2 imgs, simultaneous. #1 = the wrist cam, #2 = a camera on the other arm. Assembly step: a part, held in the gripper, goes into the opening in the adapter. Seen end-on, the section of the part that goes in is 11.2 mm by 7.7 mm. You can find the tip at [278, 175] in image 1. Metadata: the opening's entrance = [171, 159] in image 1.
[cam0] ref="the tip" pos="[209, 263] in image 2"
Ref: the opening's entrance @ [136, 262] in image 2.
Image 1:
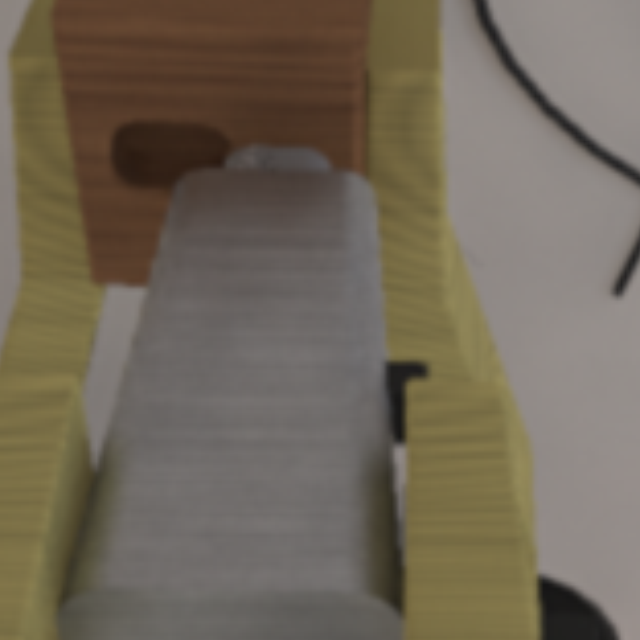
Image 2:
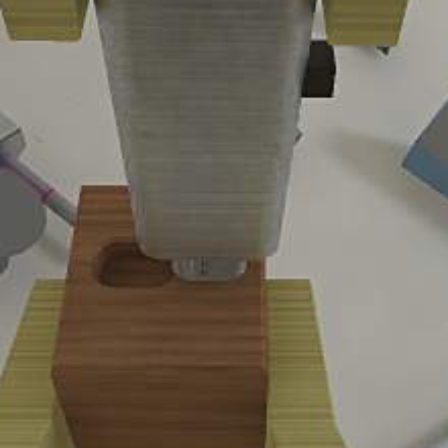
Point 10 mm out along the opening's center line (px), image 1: [158, 225]
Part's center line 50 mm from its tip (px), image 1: [242, 535]
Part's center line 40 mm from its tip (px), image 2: [206, 21]
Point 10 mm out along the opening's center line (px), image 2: [128, 217]
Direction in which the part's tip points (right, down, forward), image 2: [-0.02, 0.67, 0.74]
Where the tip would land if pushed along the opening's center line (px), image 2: [209, 266]
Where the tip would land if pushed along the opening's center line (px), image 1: [279, 170]

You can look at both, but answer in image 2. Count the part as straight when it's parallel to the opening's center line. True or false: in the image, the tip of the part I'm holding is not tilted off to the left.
False

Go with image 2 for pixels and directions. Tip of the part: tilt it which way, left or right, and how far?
2° to the right

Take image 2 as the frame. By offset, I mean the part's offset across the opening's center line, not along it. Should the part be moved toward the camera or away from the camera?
away from the camera

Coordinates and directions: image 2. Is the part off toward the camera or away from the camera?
toward the camera

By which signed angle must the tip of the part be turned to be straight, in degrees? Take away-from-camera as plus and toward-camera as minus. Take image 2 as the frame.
+5°

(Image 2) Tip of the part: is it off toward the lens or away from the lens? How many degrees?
Toward the lens, 5°

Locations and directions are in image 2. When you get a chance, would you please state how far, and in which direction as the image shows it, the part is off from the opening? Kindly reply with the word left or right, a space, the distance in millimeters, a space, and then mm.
right 11.0 mm

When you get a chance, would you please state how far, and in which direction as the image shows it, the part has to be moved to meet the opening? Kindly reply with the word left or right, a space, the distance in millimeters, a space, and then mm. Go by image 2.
left 11.0 mm

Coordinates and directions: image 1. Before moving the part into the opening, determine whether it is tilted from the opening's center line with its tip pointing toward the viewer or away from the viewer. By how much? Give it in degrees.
Away, 5°

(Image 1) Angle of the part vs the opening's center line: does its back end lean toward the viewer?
Yes
